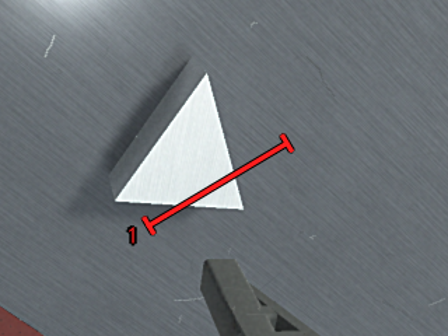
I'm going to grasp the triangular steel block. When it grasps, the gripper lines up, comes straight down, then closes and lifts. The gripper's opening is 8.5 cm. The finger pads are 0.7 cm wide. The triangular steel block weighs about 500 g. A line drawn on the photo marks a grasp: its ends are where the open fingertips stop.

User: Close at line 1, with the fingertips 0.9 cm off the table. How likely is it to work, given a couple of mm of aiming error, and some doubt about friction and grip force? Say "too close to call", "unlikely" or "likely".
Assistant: unlikely
